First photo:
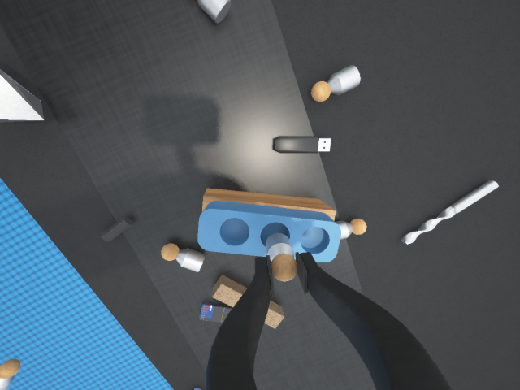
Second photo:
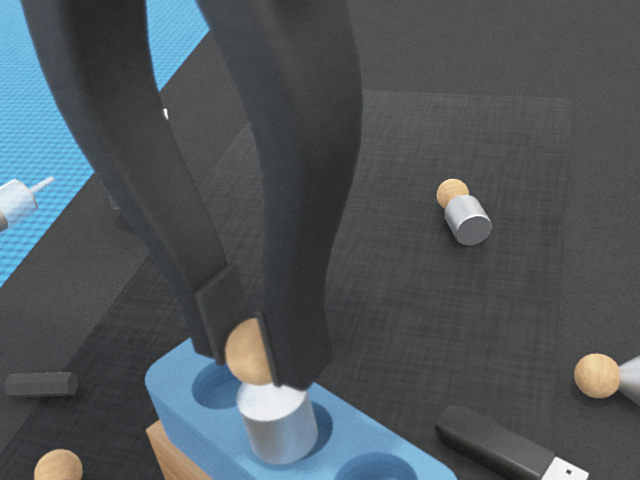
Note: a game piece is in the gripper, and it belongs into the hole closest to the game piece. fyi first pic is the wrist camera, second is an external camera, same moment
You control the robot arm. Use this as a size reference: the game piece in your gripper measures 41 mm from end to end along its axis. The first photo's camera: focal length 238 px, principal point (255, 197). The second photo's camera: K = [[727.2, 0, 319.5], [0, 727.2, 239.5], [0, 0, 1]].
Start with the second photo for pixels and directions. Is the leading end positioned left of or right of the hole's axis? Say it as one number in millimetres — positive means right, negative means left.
-3.0
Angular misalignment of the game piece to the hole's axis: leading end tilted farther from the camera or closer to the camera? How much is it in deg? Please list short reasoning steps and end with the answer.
If it were straight, the game piece would be seen about 42° from end-on
It's seen about 41° from end-on
Its back end leans 42 - 41 = 1° closer to the camera, so its leading end points farther from the camera
Answer: 1° farther
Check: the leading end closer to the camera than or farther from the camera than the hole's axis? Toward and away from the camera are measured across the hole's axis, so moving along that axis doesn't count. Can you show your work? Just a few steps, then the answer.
The second photo: leading end at (284, 437), hole at (293, 429)
The first photo: leading end at (277, 244), hole at (275, 236)
Let g be the gap along the axis, d the offset away from the second photo's camera, and s the offset to the right in the second photo
s ≈ -3.0 mm
In the second photo it looks -1.3 mm out along the axis: 0.68 g + 0.74 d + 0.01 s = -1.3
In the first photo it looks 6.1 mm out along the axis: 0.4 g - 0.73 d - 0.56 s = 6.1
Solving: g = 3.0 mm, d = -4.4 mm
Answer: Closer
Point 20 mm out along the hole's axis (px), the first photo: (278, 247)
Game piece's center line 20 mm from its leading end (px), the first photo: (281, 257)
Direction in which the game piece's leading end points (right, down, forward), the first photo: [-0.03, -0.24, 0.97]
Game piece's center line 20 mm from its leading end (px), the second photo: (269, 387)
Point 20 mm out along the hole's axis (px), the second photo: (280, 379)
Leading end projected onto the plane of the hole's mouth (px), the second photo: (286, 444)
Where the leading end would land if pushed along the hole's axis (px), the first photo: (277, 242)
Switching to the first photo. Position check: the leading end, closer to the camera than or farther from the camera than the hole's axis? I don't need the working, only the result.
Farther
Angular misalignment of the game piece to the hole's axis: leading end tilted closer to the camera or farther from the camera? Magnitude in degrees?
1° closer
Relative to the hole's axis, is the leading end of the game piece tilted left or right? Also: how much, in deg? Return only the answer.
0°
